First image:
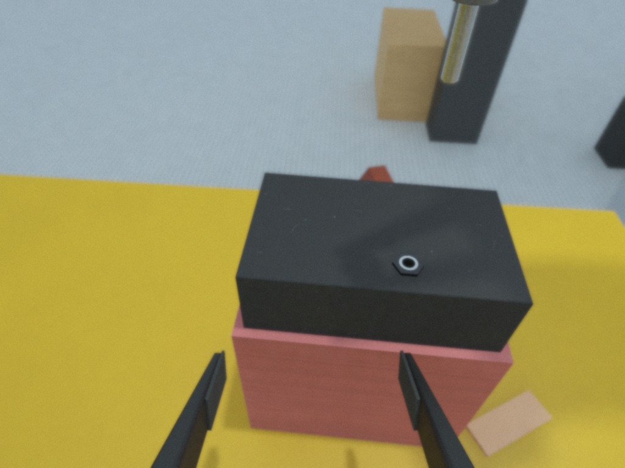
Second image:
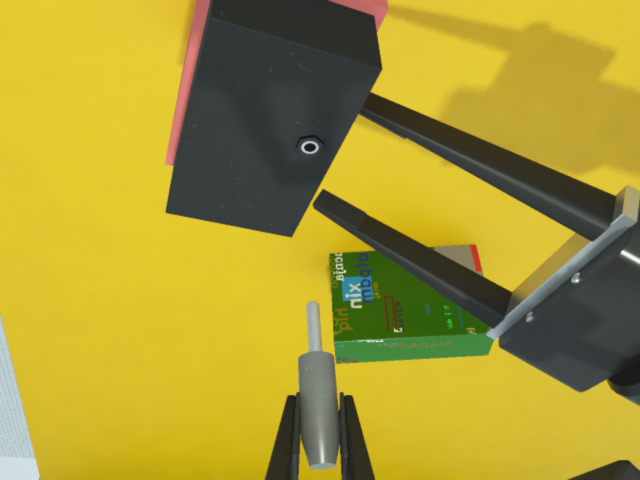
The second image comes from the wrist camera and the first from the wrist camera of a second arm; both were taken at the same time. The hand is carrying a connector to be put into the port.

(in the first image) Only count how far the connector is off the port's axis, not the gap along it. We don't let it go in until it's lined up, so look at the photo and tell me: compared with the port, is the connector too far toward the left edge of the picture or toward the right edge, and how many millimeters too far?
Toward the left edge, 3 mm
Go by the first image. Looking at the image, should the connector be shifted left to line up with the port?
No
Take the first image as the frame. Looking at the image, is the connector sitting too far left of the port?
Yes
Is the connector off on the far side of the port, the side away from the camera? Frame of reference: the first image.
No
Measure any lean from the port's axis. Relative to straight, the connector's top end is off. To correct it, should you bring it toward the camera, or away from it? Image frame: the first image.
away
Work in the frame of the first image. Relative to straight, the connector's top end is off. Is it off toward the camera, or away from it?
toward
